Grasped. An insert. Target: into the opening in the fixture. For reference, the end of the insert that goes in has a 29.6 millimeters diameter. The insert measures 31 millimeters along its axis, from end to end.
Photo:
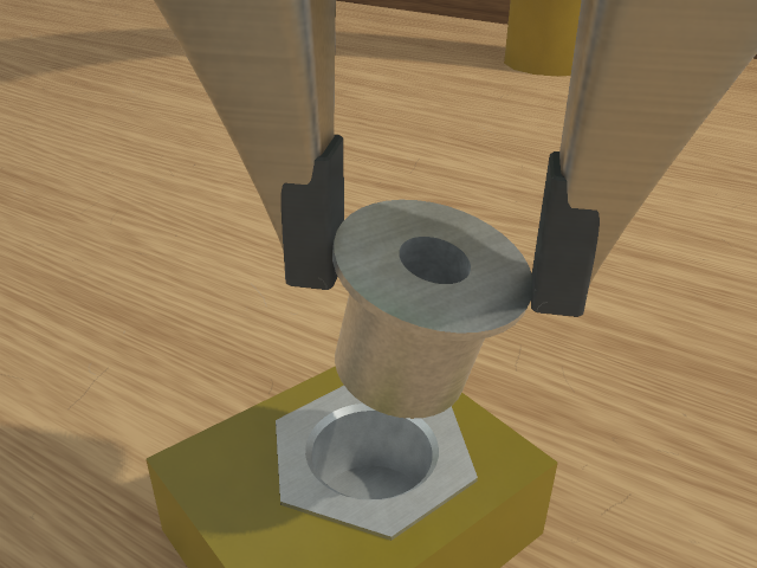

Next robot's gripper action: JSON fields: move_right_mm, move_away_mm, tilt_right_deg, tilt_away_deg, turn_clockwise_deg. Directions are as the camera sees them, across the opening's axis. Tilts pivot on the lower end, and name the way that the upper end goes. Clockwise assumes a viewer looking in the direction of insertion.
{"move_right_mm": -6.2, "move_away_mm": 2.6, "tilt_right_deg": -11, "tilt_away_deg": 8, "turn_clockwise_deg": 0}
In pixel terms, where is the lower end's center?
(400, 365)
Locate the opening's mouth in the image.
(372, 447)
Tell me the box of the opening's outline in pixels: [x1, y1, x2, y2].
[311, 406, 432, 495]
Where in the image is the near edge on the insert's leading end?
(398, 417)
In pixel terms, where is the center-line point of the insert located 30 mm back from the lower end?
(434, 262)
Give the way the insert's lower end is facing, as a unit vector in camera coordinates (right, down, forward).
[-0.20, 0.74, 0.64]
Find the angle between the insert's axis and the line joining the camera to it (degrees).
45°
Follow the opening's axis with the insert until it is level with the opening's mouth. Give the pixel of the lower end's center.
(397, 455)
